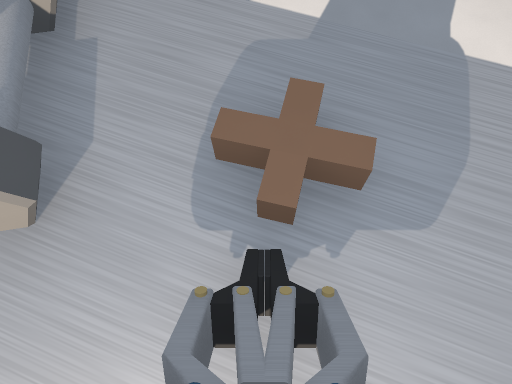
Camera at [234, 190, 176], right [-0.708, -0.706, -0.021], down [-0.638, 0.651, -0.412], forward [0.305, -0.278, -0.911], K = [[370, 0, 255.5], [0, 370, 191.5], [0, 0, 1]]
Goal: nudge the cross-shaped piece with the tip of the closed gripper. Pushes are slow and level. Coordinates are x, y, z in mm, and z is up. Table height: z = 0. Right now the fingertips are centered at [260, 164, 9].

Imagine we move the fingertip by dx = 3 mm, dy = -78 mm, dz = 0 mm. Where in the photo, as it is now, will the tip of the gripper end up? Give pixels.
[365, 156]

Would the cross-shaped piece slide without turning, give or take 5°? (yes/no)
no

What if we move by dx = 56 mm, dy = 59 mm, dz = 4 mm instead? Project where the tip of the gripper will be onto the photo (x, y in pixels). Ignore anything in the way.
[81, 272]

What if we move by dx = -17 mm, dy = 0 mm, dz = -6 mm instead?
[291, 297]

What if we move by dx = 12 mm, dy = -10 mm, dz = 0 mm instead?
[260, 235]

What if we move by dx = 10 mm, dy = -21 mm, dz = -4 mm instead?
[280, 225]

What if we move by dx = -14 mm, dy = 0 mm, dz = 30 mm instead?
[292, 277]

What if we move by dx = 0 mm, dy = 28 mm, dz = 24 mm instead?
[211, 307]
